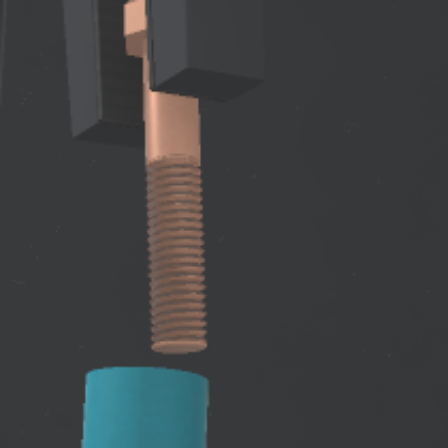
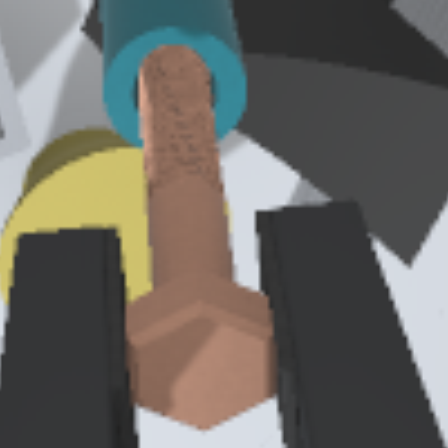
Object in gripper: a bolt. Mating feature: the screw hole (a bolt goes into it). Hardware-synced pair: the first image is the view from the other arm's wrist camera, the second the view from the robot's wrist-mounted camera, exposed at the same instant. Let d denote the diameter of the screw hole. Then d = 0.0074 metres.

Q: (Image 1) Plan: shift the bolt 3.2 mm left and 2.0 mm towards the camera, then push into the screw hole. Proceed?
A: No. Swing the bolt's tail end 4° right and 2° away from the camera, pivoting on its tip. Then make that move, and slide it straight in.
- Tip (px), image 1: (179, 348)
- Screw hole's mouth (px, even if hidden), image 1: (147, 379)
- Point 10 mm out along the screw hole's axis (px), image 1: (151, 284)
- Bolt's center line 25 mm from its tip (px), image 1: (171, 119)
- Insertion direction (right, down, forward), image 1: [-0.06, 0.98, -0.18]
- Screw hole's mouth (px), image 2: (175, 92)
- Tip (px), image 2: (173, 73)
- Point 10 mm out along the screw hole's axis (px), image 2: (181, 147)
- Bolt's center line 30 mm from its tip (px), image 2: (195, 298)
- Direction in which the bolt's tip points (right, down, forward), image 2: [-0.01, -0.47, 0.88]
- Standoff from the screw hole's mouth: 3.8 mm
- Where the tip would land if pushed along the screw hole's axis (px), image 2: (170, 54)
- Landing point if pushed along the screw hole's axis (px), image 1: (177, 384)
